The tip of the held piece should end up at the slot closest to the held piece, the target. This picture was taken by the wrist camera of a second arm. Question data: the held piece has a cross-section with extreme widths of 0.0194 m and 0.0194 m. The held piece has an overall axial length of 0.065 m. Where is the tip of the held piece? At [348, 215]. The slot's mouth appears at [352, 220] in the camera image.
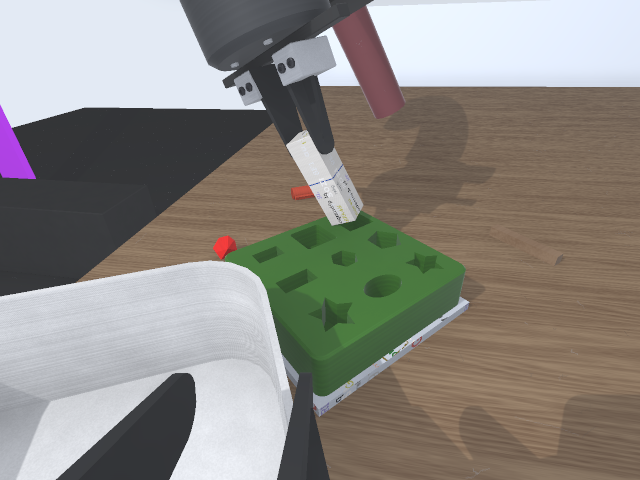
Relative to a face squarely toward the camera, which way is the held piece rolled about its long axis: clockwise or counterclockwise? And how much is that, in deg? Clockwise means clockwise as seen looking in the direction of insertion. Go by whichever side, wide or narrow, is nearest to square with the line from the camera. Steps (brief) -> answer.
Across its tip, its midline runs from [337, 218] to [359, 213]
Square to the camera, that would run from [336, 221] to [359, 209]
So it's rolled about 34° clockwise
=> Clockwise, 34°

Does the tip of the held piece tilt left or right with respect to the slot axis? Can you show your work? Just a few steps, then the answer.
Tip at [348, 215]
50 mm back along its center line: [315, 154]
If it were straight, that would be at [348, 147]
The difference has a component of 33.6 px left
At about 1.53 px/mm, that's 33.6 / 1.53 = 22.0 mm
Its tail end leans asin(22.0 / 50) = 26° that way, so its tip points right
=> Right

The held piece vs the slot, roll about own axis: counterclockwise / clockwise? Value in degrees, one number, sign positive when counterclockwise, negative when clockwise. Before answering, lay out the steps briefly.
Across its tip, its midline runs from [337, 218] to [359, 213]
Matched to the slot, that would run from [340, 214] to [355, 217]
So it's rolled about 29° counterclockwise
=> +29

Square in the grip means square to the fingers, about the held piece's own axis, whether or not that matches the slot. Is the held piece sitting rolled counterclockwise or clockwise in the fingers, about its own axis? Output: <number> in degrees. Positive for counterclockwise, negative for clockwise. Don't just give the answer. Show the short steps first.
Across its tip, its midline runs from [337, 218] to [359, 213]
Square in the fingers, that would run from [338, 216] to [357, 214]
So it's rolled about 13° counterclockwise
=> +13

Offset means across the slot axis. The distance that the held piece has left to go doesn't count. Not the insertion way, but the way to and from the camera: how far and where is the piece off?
2.5 mm too close to the camera

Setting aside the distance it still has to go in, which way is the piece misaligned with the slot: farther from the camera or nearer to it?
Nearer

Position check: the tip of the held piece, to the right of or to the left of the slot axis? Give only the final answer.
Left
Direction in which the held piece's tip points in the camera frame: [0.46, 0.77, 0.44]
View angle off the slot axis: 61°
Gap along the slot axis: 5.4 mm
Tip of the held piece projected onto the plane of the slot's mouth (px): [348, 222]
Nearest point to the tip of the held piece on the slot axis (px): [352, 214]
